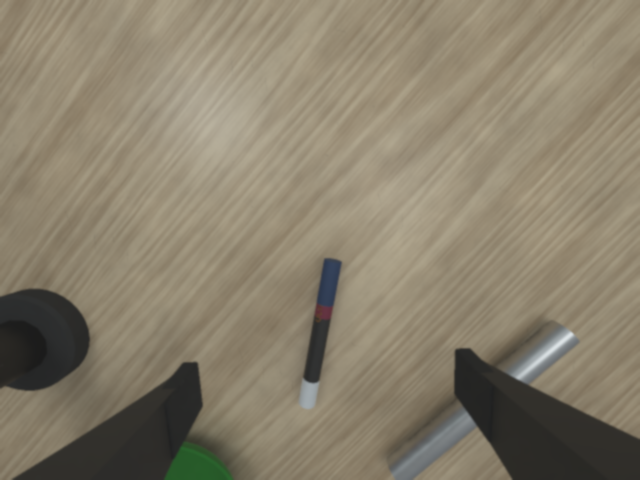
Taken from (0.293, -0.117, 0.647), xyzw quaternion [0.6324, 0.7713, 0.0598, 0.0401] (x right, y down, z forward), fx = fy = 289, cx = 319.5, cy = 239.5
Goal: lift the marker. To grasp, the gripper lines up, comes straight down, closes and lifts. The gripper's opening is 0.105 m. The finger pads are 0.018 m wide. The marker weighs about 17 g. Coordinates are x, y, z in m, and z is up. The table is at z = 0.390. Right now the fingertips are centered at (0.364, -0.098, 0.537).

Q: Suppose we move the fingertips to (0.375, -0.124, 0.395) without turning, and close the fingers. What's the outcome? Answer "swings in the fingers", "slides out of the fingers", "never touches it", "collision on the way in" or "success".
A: success
